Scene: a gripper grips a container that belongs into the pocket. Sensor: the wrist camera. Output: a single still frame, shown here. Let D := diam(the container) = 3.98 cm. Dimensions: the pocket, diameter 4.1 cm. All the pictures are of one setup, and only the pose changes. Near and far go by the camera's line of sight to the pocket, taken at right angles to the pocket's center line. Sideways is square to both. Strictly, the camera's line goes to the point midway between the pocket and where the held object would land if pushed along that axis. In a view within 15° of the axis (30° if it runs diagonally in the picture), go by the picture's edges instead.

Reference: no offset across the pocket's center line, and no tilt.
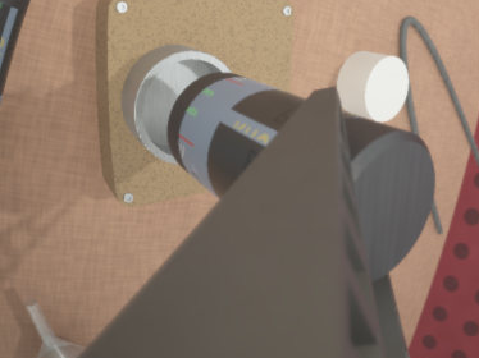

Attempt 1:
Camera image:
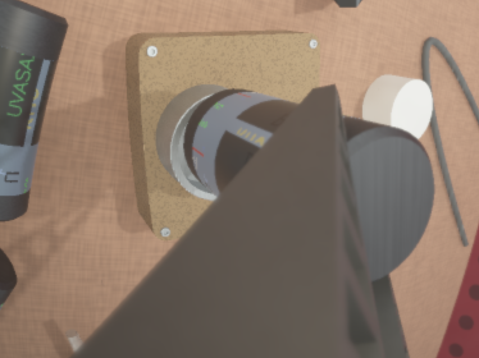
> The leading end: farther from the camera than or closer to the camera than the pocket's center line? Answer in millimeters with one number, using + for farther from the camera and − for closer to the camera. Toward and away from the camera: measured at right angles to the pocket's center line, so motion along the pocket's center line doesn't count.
-8.9

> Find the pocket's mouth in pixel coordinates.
(224, 148)

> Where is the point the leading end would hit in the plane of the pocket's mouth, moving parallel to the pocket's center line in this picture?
(213, 129)

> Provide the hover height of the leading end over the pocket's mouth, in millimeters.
16.1

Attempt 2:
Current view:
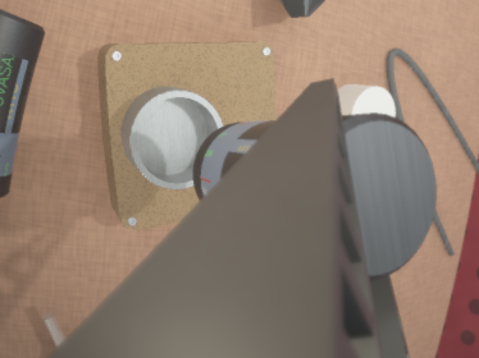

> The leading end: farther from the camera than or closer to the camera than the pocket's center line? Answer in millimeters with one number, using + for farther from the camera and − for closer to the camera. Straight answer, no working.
7.7

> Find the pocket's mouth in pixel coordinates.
(179, 141)

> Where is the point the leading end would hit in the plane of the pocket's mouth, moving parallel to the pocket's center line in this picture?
(193, 147)

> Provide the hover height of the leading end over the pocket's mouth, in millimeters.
48.3

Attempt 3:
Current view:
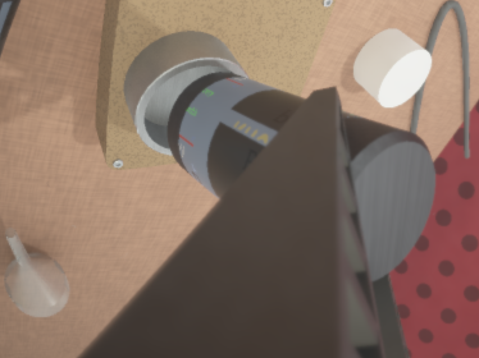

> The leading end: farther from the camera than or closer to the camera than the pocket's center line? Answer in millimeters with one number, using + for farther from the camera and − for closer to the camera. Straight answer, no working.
0.7

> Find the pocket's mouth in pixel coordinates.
(196, 111)

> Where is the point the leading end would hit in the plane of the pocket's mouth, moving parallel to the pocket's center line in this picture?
(205, 107)

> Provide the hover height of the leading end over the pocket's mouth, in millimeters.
9.9

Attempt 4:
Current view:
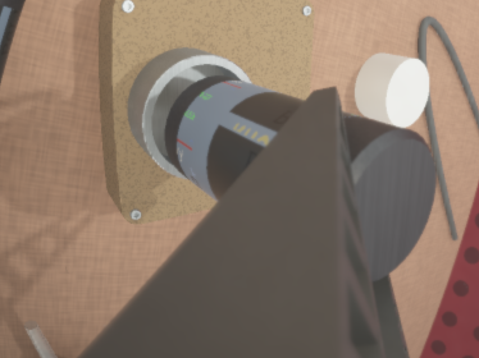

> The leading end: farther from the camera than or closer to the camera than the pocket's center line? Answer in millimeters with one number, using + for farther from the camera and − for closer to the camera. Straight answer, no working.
2.8

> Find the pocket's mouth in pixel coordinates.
(204, 119)

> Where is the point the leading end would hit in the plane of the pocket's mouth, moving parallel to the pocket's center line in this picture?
(208, 126)

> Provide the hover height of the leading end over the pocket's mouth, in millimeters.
3.8

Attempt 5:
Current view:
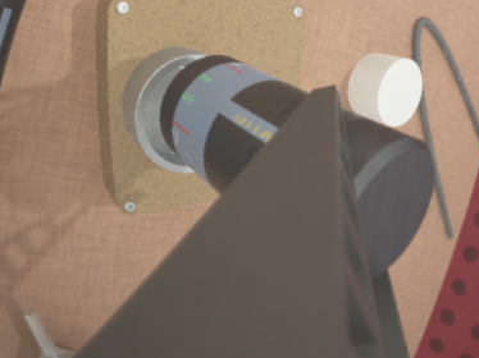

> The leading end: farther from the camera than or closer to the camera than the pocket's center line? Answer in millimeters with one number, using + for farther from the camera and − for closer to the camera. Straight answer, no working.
-4.1

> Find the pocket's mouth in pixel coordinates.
(194, 116)

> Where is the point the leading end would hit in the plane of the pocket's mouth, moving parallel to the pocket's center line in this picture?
(194, 99)

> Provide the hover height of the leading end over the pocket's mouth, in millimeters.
12.5

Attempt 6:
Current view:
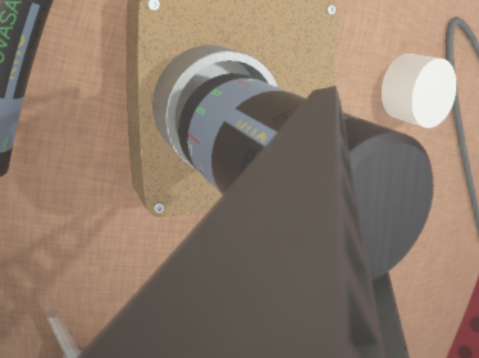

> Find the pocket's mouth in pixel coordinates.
(227, 114)

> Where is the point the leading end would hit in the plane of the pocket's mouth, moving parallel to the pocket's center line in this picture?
(225, 123)

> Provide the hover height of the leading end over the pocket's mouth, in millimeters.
2.0

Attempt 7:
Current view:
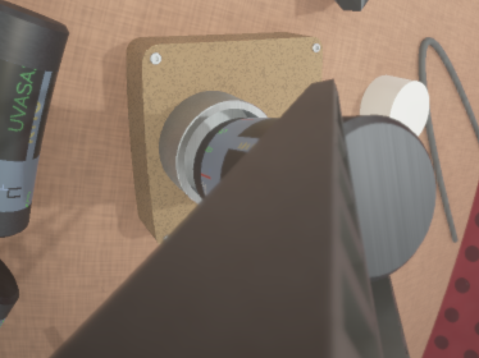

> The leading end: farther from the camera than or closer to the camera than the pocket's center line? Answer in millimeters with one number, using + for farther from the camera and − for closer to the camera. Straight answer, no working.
-2.4

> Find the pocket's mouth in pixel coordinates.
(229, 156)

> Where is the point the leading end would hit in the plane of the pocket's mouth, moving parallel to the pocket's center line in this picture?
(223, 157)

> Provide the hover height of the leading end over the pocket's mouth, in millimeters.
14.1
